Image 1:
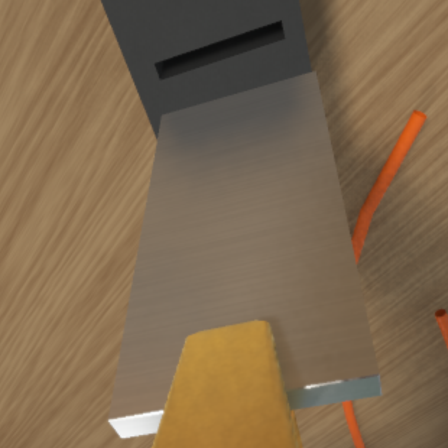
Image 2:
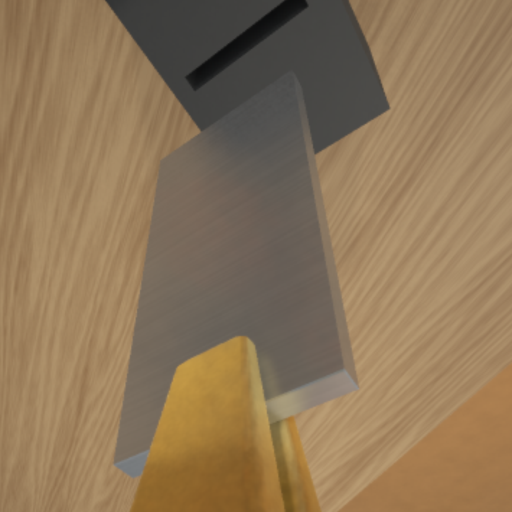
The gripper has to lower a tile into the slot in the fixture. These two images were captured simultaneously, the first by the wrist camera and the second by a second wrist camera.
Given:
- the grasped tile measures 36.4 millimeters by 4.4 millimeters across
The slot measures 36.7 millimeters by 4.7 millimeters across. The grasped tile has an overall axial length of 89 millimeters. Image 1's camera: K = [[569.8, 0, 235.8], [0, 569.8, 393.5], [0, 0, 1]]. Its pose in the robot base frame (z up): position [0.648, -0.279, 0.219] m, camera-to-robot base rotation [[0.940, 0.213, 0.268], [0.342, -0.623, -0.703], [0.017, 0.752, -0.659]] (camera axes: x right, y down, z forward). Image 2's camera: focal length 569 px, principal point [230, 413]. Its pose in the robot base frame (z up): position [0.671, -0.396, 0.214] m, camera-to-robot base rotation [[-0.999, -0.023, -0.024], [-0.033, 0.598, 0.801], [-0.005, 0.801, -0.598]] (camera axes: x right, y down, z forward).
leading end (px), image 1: [239, 102]
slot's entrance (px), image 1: [218, 51]
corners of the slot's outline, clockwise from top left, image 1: [153, 63], [281, 20], [285, 38], [160, 80]
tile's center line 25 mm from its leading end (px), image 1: [239, 158]
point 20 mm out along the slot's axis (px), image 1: [218, 79]
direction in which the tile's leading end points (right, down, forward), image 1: [0.00, -0.78, 0.63]
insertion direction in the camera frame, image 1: [-0.02, -0.75, 0.66]
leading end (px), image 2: [227, 125]
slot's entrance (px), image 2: [243, 43]
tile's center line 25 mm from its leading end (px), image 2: [227, 180]
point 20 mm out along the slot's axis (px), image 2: [244, 76]
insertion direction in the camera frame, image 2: [0.00, -0.80, 0.60]
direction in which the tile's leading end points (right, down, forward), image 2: [0.00, -0.78, 0.63]
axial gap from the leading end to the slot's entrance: 38.2 mm
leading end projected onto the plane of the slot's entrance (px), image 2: [228, 55]
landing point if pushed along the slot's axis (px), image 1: [236, 45]

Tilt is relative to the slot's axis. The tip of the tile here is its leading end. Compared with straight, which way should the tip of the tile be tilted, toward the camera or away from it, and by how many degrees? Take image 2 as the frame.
Toward the camera, 2°

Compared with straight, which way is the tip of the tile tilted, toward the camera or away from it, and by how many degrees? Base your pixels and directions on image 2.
Away from the camera, 2°

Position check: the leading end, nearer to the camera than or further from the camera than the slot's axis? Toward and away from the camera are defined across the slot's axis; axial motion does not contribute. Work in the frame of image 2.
further

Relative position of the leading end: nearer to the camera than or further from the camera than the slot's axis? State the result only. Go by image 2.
further

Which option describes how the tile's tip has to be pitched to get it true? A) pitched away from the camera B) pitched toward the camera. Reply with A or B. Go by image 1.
A
